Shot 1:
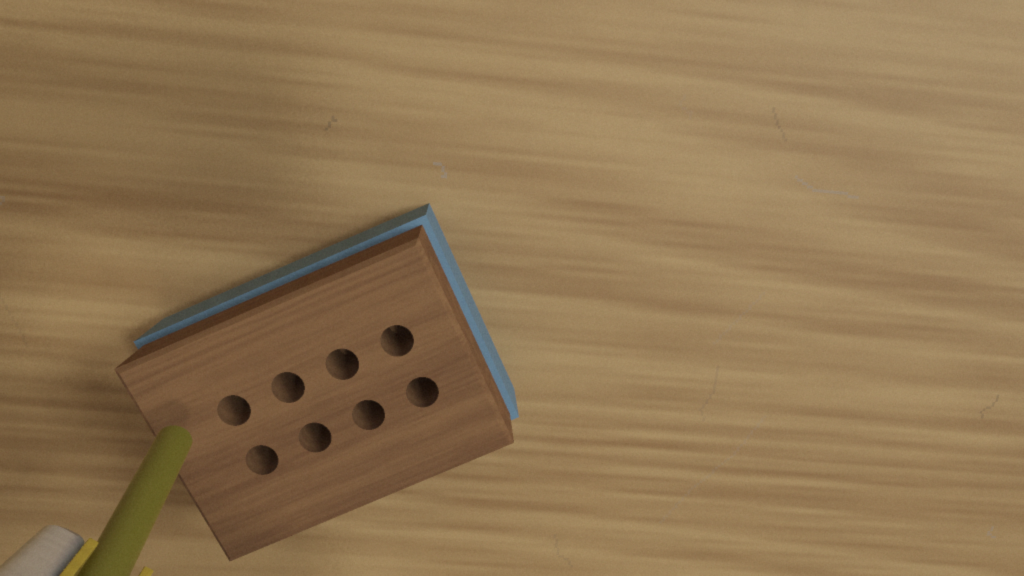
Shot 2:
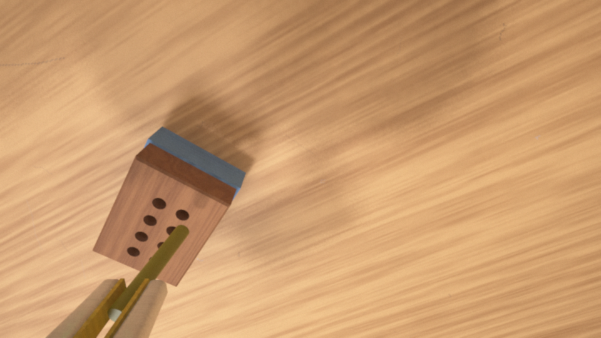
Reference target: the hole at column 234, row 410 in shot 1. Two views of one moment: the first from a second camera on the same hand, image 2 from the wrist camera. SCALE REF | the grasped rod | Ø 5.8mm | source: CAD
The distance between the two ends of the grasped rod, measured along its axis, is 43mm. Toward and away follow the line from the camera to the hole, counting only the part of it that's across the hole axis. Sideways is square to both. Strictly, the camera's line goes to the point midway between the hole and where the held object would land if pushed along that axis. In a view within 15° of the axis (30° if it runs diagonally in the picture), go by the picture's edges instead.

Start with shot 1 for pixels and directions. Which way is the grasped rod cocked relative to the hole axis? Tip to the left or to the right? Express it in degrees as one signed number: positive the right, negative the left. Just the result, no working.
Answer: -3.8
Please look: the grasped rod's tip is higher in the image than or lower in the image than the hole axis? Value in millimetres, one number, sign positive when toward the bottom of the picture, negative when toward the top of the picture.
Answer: -1
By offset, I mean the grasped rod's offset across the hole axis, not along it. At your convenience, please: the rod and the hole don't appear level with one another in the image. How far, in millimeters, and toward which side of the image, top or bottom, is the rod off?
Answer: Toward the top, 1 mm
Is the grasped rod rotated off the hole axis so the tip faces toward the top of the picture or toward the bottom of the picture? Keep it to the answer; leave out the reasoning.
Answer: Up
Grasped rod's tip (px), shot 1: (174,440)
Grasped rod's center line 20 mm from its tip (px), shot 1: (136,512)
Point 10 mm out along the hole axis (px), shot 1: (218,433)
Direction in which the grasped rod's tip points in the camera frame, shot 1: [-0.12, -0.34, 0.93]
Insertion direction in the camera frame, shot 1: [-0.06, -0.25, 0.97]
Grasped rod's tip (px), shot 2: (182,230)
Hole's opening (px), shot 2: (182,215)
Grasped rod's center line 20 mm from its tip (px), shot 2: (157,263)
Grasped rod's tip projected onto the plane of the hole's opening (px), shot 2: (193,210)
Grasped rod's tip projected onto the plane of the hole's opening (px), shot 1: (201,406)
